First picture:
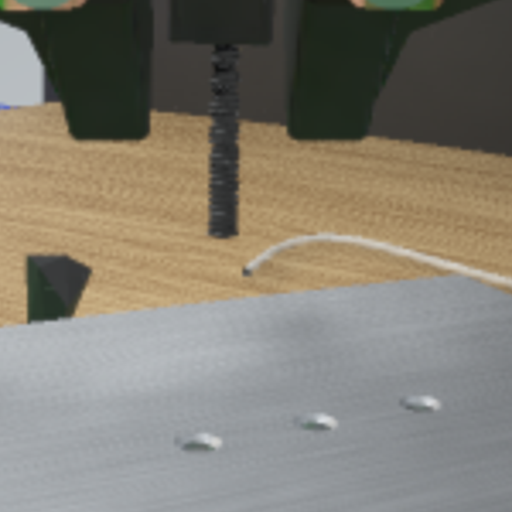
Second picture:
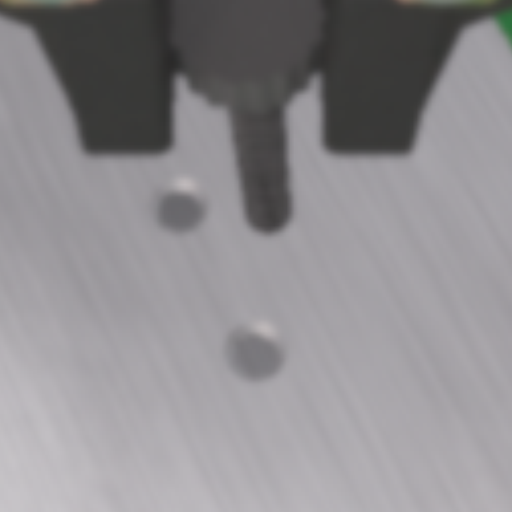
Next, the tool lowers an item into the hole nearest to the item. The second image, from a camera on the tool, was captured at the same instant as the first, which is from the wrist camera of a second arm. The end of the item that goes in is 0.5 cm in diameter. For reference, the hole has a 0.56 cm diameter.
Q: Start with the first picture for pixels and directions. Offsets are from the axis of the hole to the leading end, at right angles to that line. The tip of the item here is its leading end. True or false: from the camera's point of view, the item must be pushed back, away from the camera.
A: True
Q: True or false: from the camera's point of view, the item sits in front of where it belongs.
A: True
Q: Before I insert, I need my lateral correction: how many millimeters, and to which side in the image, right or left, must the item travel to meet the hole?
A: 3.1 mm, left
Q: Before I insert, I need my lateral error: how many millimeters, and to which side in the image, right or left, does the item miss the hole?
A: 3.1 mm, right
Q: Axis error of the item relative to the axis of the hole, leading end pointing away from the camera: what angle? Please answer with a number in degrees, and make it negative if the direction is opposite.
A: -3
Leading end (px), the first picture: [223, 235]
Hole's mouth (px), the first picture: [197, 442]
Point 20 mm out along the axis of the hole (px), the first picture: [200, 324]
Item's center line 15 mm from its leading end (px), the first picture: [224, 136]
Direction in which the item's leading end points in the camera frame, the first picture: [-0.01, 0.95, 0.32]
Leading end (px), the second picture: [268, 213]
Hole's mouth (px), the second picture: [255, 351]
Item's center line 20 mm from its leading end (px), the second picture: [258, 122]
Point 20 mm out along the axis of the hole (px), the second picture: [254, 293]
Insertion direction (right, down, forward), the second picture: [0.01, 0.23, 0.97]
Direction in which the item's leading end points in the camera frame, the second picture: [0.06, 0.22, 0.97]
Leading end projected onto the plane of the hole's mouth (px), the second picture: [267, 328]
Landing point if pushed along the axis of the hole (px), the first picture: [216, 447]
